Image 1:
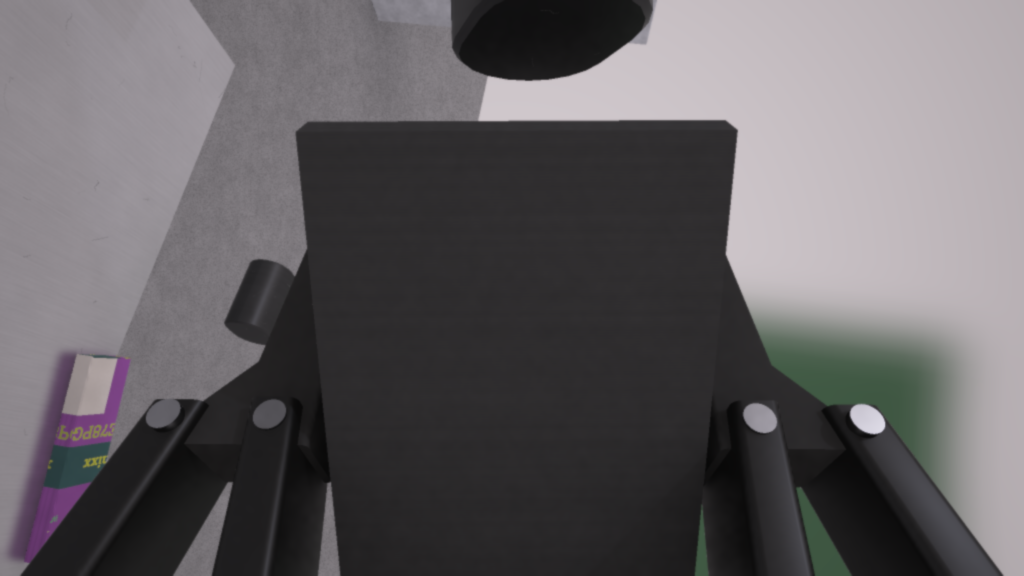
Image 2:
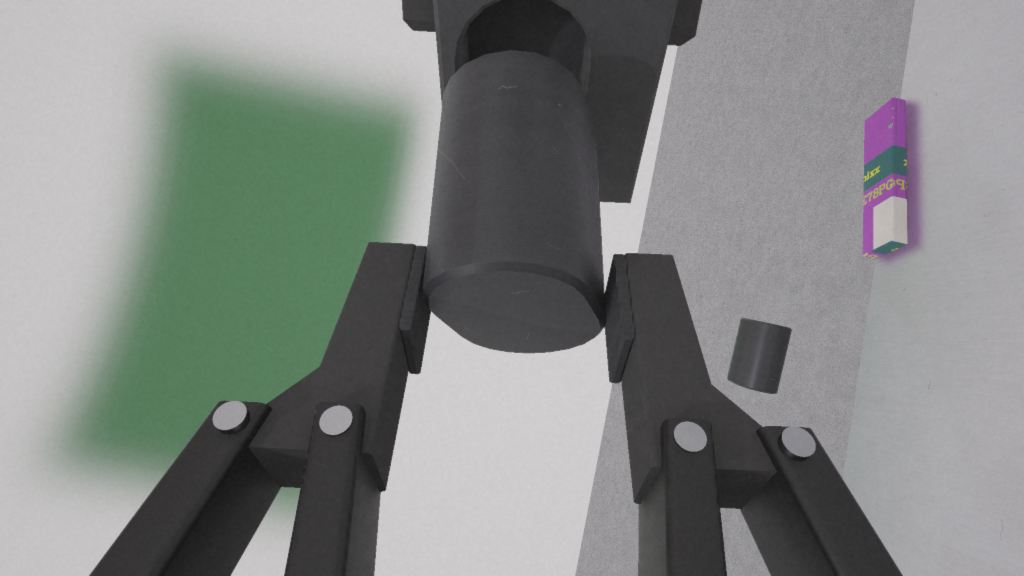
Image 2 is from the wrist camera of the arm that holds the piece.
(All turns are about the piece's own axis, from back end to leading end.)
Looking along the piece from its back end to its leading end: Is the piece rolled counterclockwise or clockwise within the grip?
counterclockwise

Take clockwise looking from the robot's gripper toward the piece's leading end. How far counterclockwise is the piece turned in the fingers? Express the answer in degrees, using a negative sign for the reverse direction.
21

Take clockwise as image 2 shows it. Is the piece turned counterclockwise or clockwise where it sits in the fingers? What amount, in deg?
counterclockwise, 21°

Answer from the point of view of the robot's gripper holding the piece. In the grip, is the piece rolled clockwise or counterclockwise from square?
counterclockwise
